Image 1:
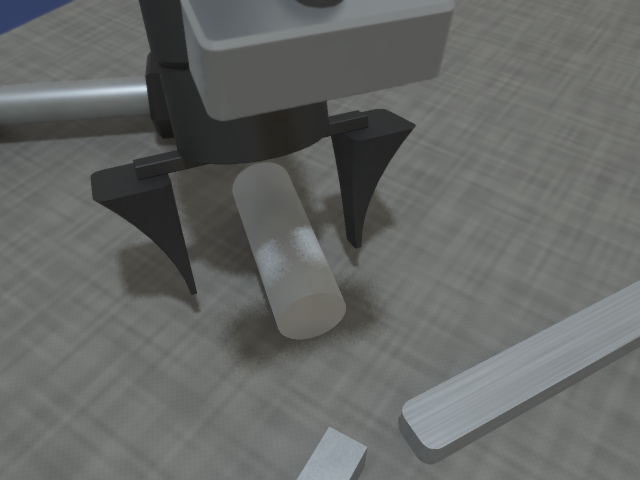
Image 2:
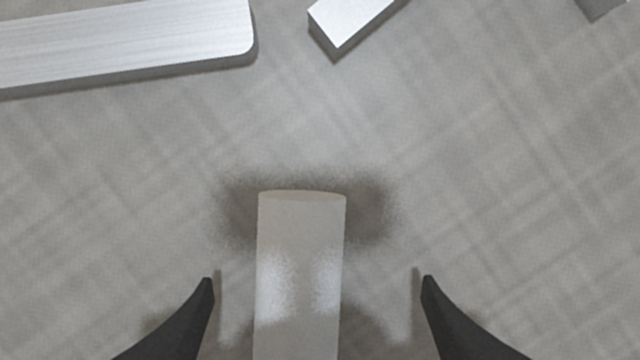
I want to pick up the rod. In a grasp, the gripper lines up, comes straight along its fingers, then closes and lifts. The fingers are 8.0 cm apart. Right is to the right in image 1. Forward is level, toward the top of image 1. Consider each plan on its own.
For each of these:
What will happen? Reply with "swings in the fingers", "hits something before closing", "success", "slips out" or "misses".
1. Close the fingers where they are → success
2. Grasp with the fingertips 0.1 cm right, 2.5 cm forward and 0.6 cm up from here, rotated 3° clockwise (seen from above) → success
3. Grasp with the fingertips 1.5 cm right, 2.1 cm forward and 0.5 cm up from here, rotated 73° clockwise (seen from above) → hits something before closing
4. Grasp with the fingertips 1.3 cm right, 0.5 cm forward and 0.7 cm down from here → success
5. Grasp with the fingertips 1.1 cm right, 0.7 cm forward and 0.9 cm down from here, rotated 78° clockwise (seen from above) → hits something before closing
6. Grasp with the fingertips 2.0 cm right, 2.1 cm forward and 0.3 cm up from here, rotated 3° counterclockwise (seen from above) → success
